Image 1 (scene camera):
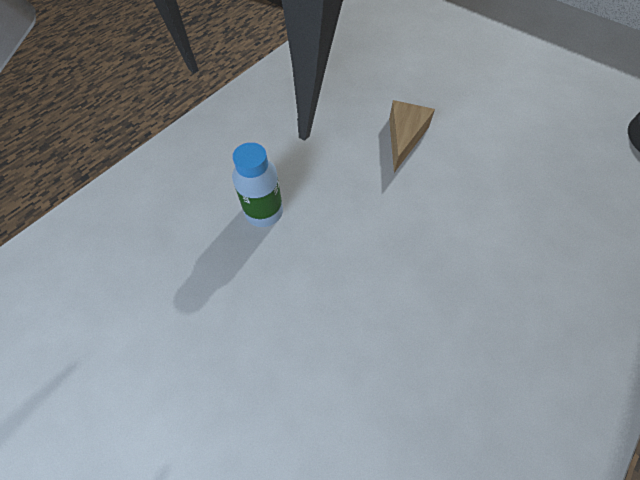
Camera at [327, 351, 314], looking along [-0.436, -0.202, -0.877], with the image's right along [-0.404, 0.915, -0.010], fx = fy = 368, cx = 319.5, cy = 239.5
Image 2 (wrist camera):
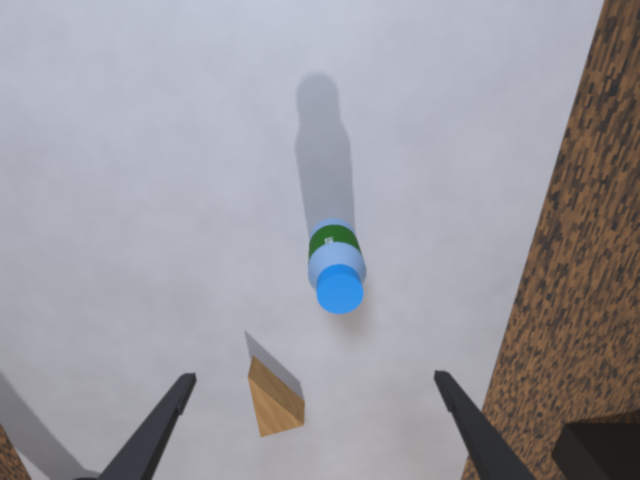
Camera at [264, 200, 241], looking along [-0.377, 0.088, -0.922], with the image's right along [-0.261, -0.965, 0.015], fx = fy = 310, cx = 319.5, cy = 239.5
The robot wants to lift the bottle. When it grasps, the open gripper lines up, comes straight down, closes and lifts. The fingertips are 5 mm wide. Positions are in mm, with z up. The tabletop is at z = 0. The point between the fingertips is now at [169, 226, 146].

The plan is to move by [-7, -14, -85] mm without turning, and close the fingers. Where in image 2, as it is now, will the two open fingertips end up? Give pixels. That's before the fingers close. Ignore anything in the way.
[266, 277] and [411, 277]

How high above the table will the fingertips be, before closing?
61 mm

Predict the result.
It's held firmly, and lifts cleanly.

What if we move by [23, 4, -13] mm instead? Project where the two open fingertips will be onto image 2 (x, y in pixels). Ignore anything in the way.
[175, 313] and [407, 312]

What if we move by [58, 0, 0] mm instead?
[124, 249] and [412, 248]
